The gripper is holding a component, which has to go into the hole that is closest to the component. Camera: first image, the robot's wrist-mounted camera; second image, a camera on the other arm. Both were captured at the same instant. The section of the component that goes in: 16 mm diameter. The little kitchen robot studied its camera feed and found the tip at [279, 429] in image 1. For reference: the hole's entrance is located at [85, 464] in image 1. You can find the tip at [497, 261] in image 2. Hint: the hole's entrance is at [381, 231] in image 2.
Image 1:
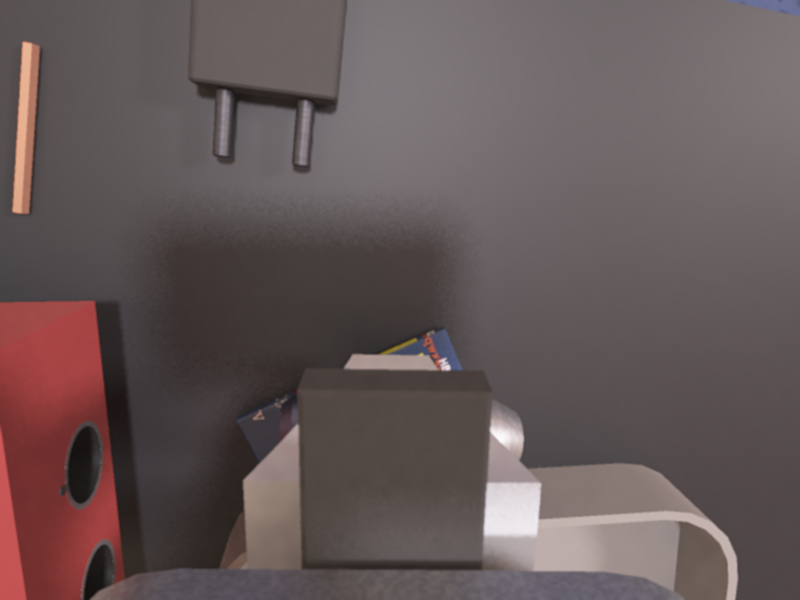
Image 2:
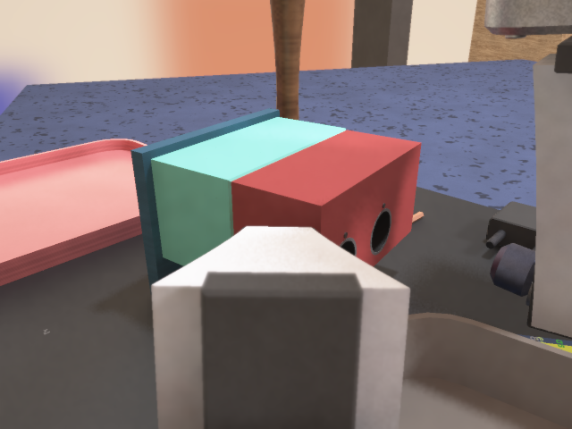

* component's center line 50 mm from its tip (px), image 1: [489, 436]
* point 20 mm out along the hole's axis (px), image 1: [179, 460]
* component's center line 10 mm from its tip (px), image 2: [526, 273]
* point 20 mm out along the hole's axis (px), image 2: [431, 246]
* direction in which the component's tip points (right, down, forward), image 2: [-0.75, -0.35, 0.57]
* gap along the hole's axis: 41.8 mm
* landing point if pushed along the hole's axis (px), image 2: [386, 230]
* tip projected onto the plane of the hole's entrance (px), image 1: [86, 436]
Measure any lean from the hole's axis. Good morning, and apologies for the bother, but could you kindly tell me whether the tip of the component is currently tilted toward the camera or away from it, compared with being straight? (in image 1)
Toward
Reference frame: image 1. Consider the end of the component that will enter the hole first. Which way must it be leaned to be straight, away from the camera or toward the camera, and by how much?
Away from the camera, 7°
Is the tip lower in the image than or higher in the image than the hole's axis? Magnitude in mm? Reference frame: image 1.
higher, 5.9 mm
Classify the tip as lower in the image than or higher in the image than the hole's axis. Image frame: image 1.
higher
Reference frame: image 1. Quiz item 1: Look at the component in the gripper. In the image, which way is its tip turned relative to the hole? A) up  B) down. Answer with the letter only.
A
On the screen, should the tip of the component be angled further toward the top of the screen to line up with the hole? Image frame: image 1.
No
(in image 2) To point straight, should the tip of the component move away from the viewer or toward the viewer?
toward
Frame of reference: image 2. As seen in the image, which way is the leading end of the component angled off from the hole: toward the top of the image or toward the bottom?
top
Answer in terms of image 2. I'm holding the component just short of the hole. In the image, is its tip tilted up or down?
Up
